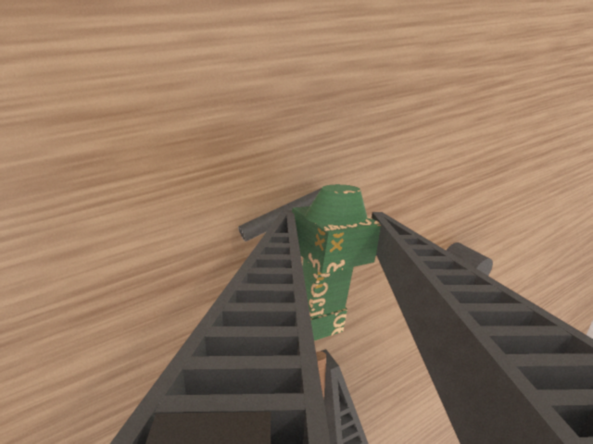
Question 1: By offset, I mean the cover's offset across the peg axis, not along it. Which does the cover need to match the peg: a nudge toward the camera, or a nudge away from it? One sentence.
It needs a nudge toward the camera.
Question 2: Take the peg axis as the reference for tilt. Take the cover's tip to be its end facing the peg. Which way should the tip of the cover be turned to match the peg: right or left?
Right
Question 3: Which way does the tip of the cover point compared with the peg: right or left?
Left
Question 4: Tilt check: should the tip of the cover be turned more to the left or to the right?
right
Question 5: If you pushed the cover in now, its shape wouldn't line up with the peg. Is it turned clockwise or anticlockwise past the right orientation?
It's turned anticlockwise past it.
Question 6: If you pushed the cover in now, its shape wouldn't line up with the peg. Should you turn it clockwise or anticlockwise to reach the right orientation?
Turn it clockwise.
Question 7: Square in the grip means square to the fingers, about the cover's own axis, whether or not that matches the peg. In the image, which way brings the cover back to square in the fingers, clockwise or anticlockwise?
clockwise
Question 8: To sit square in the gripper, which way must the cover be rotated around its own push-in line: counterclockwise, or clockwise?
It must be rotated clockwise, by 28.1 degrees.
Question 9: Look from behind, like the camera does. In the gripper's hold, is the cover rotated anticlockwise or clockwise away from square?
It's rotated anticlockwise by 28.1 degrees.
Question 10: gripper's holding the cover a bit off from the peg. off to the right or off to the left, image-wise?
to the right
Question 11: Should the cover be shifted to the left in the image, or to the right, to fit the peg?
It should be shifted to the left.
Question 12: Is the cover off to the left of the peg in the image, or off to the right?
It's off to the right.
